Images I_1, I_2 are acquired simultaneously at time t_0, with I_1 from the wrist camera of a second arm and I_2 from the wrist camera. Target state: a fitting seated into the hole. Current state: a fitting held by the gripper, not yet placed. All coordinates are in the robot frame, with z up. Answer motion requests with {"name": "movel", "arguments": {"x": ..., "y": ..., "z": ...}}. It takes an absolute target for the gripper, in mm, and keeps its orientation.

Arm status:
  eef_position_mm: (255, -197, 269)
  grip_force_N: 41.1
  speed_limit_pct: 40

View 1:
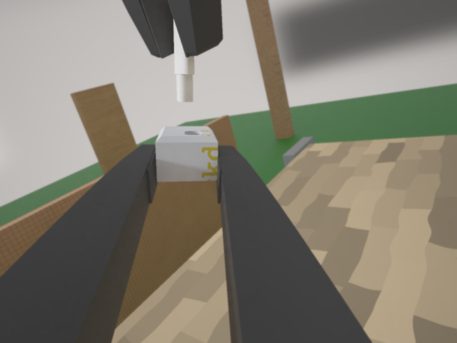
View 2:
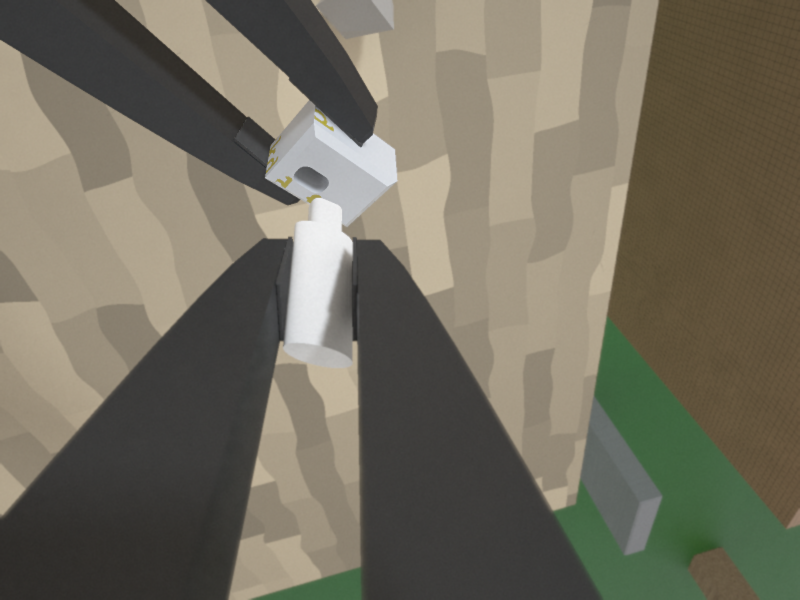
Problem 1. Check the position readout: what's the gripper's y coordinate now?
-197 mm

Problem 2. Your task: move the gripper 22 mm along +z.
{"name": "movel", "arguments": {"x": 255, "y": -197, "z": 291}}

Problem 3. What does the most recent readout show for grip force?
41.1 N
